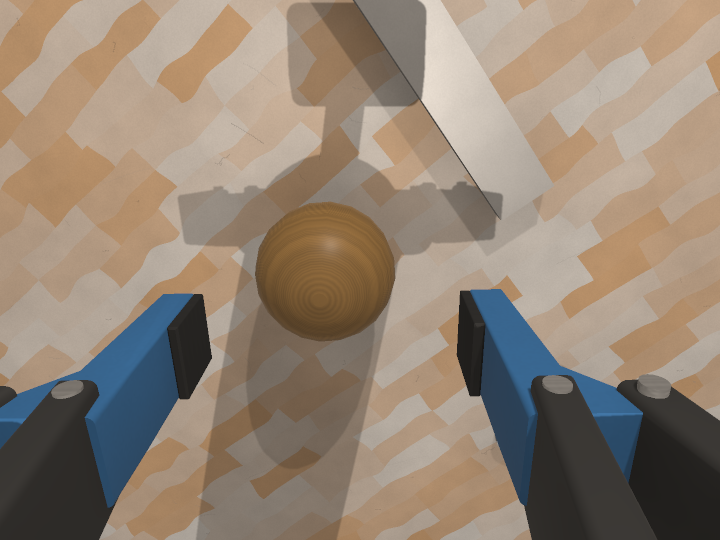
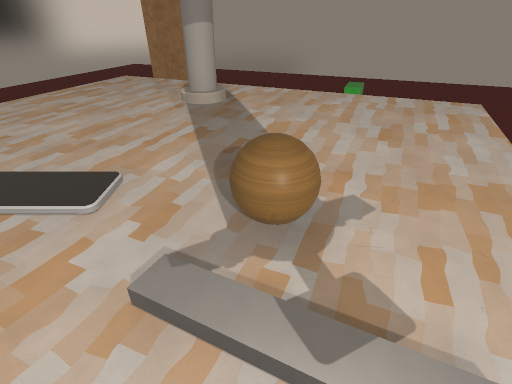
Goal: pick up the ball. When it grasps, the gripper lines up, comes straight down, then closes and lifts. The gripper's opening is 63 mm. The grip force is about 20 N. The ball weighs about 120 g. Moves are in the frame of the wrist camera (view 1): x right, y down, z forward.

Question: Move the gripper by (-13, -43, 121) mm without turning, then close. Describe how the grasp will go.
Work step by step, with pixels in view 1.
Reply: Open fingertips: (254, 211) and (382, 209)
Their height above the table: 40 mm
Way in: clear.
The fingers overlap it by 21 mm from their tips.
They meet a corner or a slope.
That's too steep for friction to hold.
Answer: It slips out as the fingers close.

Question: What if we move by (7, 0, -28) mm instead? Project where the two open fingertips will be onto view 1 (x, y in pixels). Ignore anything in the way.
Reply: (201, 342) and (522, 338)

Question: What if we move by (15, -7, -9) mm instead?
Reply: (260, 301) and (530, 297)

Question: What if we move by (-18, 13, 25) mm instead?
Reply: (172, 360) and (380, 358)

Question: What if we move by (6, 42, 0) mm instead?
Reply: (231, 492) and (481, 490)
